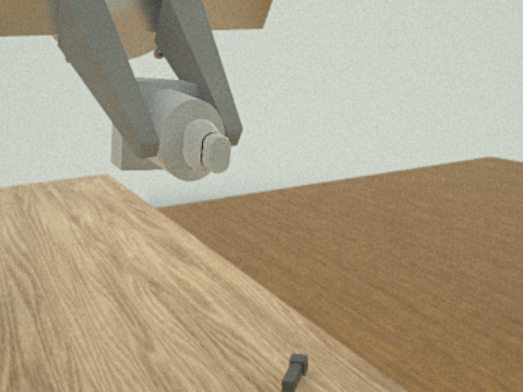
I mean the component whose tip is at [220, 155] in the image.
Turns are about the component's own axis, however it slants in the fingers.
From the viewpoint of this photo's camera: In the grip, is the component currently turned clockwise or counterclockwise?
Clockwise
